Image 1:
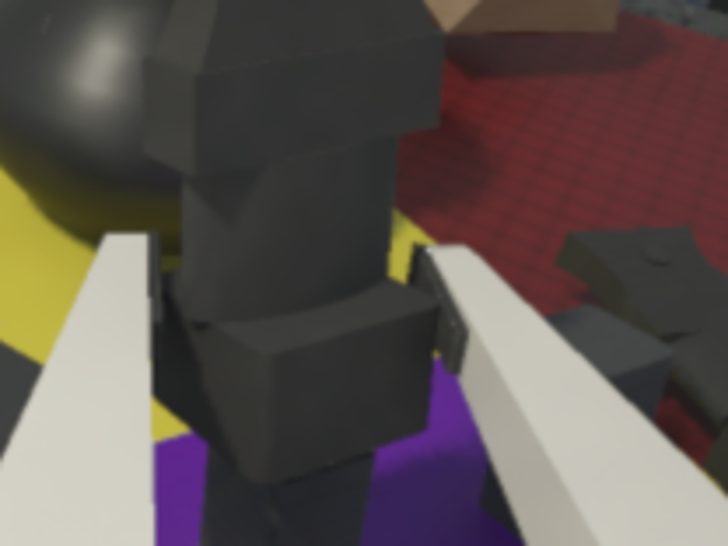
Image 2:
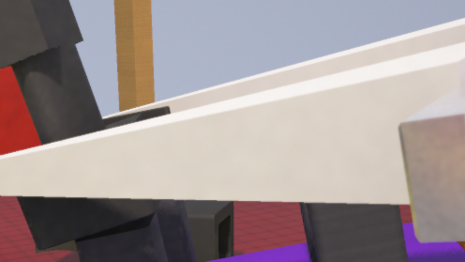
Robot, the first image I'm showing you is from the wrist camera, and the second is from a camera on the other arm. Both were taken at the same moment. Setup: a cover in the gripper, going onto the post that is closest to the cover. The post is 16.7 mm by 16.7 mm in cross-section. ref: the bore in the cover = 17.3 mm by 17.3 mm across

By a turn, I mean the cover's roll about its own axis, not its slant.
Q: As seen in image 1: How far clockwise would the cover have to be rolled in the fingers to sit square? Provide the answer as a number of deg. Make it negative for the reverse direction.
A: +30

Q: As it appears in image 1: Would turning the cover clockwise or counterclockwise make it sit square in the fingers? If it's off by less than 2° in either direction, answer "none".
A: Clockwise
